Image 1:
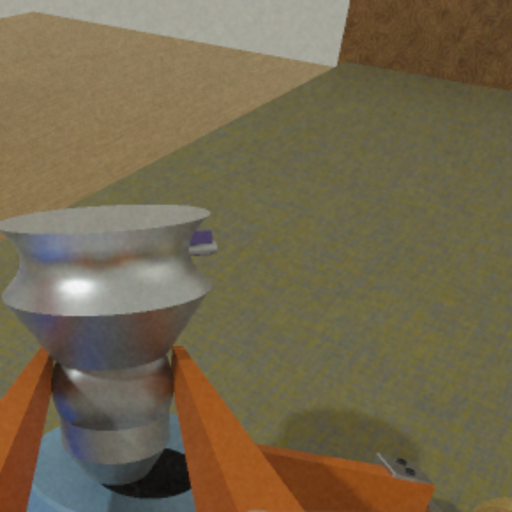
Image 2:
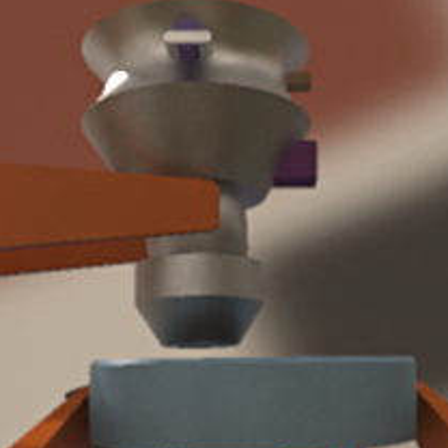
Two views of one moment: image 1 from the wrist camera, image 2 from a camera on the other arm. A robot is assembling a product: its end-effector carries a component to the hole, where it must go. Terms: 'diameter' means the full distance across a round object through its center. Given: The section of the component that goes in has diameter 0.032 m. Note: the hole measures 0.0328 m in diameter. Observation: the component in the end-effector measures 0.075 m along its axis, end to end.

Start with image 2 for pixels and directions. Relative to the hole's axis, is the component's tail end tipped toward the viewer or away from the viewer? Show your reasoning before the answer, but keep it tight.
Leading end at x=200, y=345
50 mm back along its center line: x=197, y=149
If it were straight, that would be at x=198, y=145
The difference has a component of 3.6 px away from the viewer
At about 1.09 px/mm, that's 3.6 / 1.09 = 3.3 mm
Its tail end leans asin(3.3 / 50) = 4° that way, so its leading end points toward the viewer
Answer: away
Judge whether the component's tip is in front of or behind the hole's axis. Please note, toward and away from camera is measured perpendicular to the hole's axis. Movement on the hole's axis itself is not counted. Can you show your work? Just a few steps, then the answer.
Image 2: leading end at x=200, y=345, hole at x=220, y=358
Image 1: leading end at x=117, y=467, hole at x=146, y=470
Let g be the gap along the axis, d the offset away from image 2's camera, and s the offset to the right in image 2
s ≈ -4.8 mm
In image 2 it looks 3.4 mm out along the axis: 1.0 g - 0.01 d = 3.4
In image 1 it looks -8.6 mm across the axis (right is positive): -0.99 d - 0.11 s = -8.6
Solving: g = 3.5 mm, d = 9.2 mm
Answer: behind
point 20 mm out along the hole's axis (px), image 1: x=148, y=408
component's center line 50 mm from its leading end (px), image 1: x=107, y=305
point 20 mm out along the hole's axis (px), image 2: x=219, y=273
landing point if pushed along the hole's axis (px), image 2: x=200, y=359
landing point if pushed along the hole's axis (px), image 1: x=117, y=478
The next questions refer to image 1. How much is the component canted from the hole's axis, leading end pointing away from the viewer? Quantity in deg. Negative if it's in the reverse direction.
1
